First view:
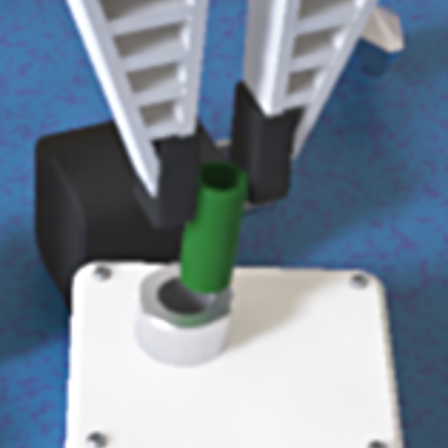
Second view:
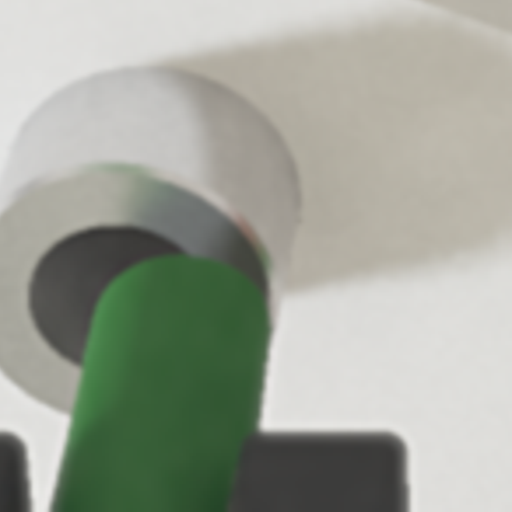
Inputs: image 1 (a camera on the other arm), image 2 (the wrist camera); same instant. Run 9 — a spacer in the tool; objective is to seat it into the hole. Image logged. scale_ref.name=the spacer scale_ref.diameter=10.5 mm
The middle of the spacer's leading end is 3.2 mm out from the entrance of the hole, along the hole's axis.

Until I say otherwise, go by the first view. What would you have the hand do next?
Tilt the spacer's back end 3 degrees to the left, pivoting on its tip. Shift the spacer 0.37 cm to the left and 0.25 cm nearer to the camera. Then push it straight in.

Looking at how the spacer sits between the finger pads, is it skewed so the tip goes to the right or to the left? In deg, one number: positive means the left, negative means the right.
3
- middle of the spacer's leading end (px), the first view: (205, 276)
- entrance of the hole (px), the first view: (185, 295)
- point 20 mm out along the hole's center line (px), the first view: (191, 217)
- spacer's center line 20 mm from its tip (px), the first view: (217, 195)
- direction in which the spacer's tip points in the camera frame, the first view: [-0.08, 0.66, 0.75]
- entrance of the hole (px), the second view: (119, 301)
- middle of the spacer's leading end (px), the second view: (183, 329)
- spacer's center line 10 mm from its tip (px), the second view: (161, 453)
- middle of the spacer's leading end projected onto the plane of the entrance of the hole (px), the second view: (192, 293)
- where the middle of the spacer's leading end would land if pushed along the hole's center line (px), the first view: (204, 288)

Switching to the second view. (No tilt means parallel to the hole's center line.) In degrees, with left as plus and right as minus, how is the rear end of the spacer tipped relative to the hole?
-3°

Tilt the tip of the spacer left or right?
Right
